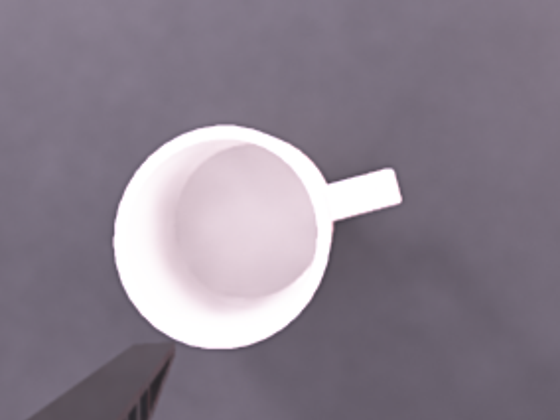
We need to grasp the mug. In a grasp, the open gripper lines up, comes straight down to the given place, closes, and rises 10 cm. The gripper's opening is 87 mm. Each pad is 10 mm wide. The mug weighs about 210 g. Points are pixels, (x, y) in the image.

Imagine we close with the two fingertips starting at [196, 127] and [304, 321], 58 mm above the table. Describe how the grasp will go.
It's held firmly, and lifts cleanly.
